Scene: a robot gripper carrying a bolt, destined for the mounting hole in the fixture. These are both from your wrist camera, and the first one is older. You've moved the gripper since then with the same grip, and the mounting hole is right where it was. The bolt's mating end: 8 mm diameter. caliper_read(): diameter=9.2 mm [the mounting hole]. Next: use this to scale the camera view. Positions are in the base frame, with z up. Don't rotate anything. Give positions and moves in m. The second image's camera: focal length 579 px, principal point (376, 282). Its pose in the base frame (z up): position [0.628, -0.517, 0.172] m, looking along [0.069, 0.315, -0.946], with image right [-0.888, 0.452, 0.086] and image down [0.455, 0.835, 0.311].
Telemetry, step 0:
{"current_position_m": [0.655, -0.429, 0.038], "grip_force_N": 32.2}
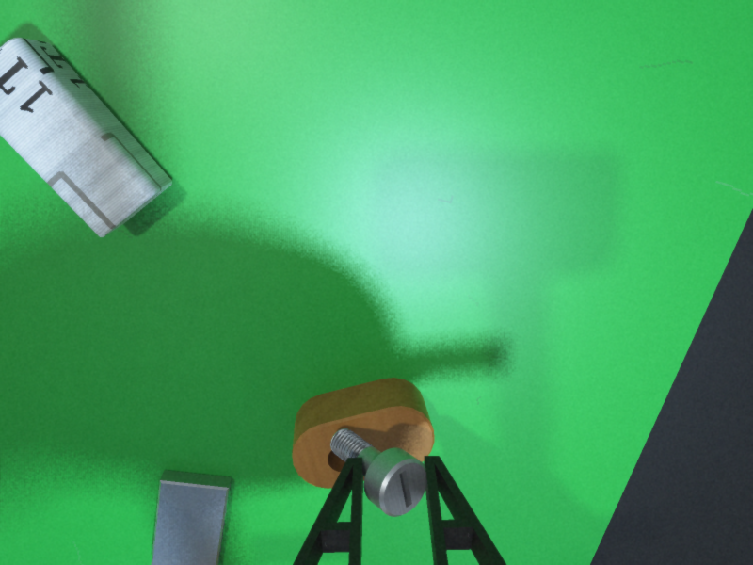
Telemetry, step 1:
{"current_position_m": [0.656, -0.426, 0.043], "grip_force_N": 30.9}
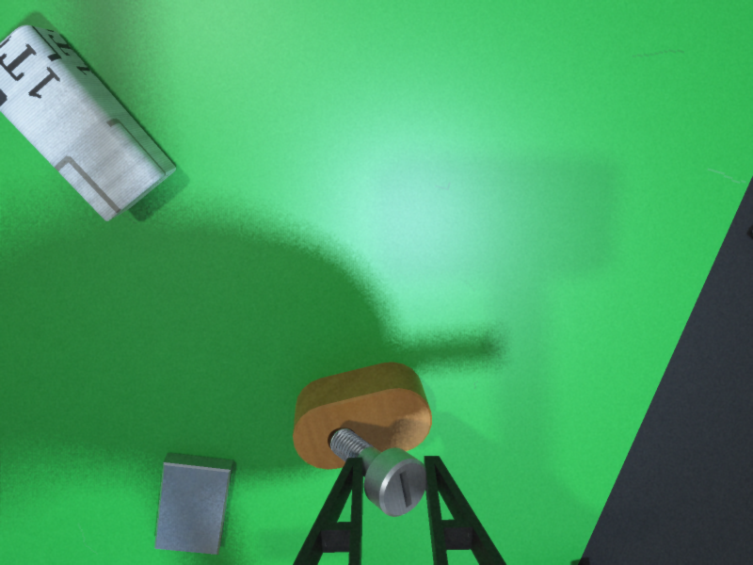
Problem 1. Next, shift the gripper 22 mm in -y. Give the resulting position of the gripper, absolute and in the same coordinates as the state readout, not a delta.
[0.656, -0.448, 0.043]
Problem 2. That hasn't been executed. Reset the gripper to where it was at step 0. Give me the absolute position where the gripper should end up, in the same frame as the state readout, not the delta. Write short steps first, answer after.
Now at [0.656, -0.426, 0.043]
Move by [-0.001, -0.003, -0.005]
x: 0.656 - 0.001 = 0.655
y: -0.426 - 0.003 = -0.429
z: 0.043 - 0.005 = 0.038
So: [0.655, -0.429, 0.038]
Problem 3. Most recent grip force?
30.9 N
